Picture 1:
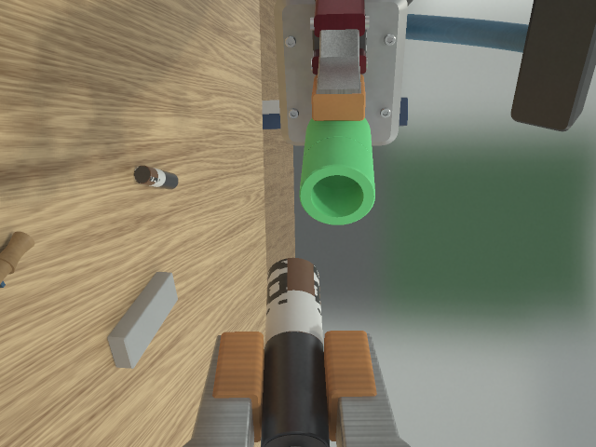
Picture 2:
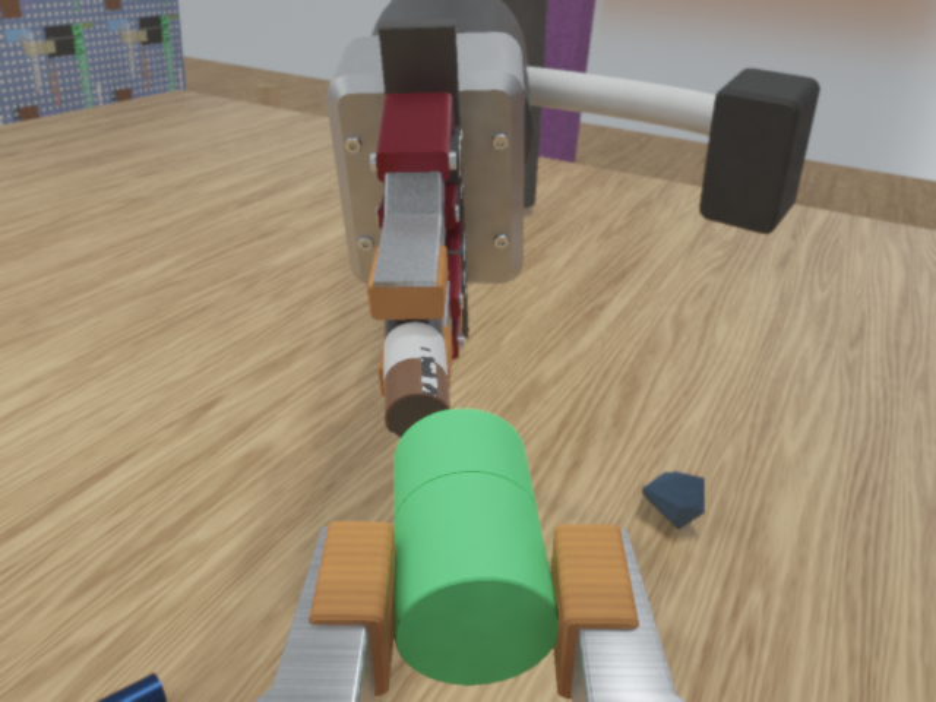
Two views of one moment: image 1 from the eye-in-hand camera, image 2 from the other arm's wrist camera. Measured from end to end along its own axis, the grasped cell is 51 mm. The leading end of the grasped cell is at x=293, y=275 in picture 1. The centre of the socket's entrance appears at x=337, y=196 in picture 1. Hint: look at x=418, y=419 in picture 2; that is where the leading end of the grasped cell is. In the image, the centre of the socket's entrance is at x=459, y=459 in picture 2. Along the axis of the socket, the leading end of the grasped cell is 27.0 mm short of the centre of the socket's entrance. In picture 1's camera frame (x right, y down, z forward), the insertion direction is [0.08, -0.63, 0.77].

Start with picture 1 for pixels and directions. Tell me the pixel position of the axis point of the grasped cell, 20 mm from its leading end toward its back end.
x=293, y=333
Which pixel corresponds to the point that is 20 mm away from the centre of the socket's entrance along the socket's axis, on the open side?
x=336, y=240
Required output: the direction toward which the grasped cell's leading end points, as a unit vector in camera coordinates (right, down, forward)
[-0.01, -0.64, 0.77]
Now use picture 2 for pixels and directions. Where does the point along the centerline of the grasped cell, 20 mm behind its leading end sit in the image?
x=415, y=360
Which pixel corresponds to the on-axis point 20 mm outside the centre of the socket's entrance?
x=452, y=392
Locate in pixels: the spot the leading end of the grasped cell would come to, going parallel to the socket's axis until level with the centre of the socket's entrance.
x=421, y=510
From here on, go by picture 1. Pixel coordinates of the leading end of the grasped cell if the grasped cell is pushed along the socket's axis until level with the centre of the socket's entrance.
x=299, y=214
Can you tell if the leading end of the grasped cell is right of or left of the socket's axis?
Left
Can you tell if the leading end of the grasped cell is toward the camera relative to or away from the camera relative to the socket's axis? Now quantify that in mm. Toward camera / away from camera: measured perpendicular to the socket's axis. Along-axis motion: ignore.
Away, 7.8 mm
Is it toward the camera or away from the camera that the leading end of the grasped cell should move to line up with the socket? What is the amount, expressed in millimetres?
Toward, 7.8 mm
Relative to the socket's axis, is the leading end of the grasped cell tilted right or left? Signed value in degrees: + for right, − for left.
-5
